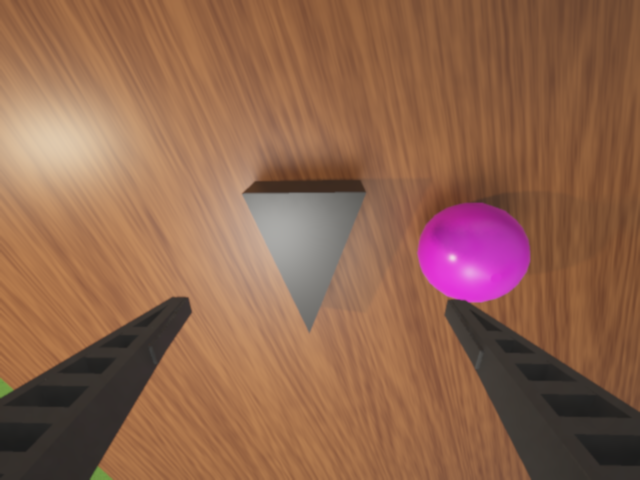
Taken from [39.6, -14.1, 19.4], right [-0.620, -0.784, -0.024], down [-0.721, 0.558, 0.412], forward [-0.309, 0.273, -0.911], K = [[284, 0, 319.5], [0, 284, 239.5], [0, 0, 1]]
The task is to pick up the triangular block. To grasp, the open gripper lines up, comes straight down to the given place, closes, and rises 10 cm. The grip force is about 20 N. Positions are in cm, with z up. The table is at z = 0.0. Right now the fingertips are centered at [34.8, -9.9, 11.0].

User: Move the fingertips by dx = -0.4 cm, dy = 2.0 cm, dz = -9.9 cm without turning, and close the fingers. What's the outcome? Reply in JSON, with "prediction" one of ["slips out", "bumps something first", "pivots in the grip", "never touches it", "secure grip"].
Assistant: {"prediction": "secure grip"}

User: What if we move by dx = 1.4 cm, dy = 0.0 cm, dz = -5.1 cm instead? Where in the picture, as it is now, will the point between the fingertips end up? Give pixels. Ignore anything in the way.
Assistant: [303, 226]

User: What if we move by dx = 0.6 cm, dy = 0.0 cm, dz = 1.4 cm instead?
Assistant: [304, 322]

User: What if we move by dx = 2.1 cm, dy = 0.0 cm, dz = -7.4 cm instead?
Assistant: [298, 202]

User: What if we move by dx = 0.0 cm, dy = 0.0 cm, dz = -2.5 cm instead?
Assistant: [319, 269]
